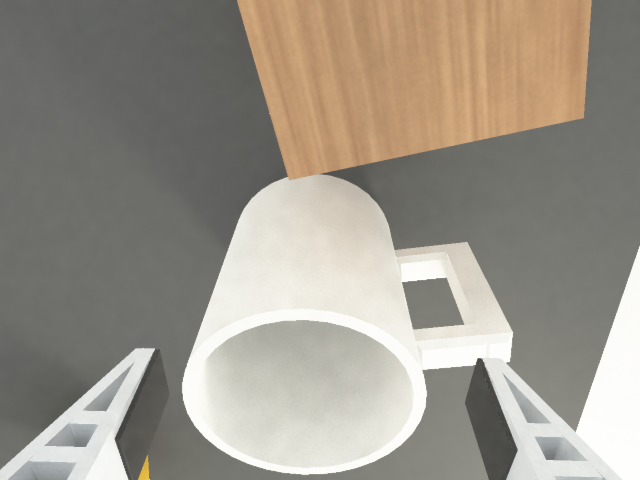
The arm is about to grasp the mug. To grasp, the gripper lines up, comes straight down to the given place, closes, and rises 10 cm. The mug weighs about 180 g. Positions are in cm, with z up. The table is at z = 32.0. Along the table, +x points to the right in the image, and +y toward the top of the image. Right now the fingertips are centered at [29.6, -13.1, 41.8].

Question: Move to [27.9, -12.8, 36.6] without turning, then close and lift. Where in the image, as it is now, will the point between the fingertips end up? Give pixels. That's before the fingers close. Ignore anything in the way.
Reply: [268, 244]

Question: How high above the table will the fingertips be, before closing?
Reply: 4.6 cm

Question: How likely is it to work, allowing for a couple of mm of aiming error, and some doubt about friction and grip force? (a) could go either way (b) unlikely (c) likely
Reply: b

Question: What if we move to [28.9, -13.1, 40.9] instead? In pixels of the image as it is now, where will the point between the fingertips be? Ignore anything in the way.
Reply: [287, 347]

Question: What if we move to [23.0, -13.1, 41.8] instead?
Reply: [26, 372]
